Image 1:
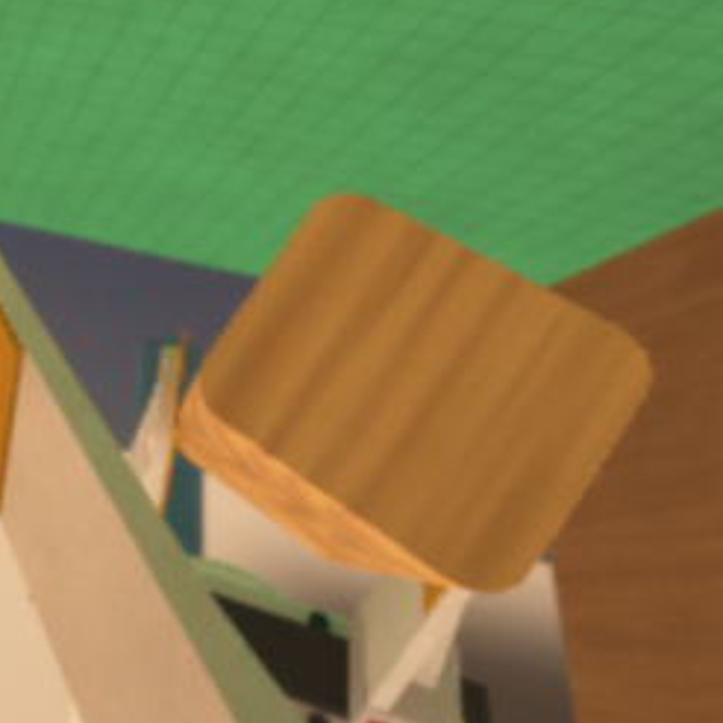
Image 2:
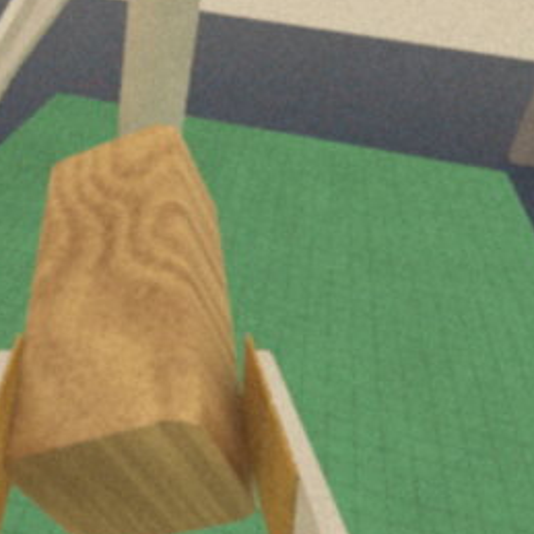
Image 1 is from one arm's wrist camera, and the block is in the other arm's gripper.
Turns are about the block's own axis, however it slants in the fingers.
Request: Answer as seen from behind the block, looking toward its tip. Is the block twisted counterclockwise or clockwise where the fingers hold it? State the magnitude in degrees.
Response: Counterclockwise, 24°
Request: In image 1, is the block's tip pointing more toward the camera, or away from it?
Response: Toward
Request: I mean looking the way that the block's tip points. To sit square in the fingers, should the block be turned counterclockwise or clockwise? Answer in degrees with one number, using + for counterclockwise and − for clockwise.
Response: -24
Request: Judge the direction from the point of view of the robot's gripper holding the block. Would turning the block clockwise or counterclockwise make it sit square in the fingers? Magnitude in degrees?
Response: Clockwise, 24°
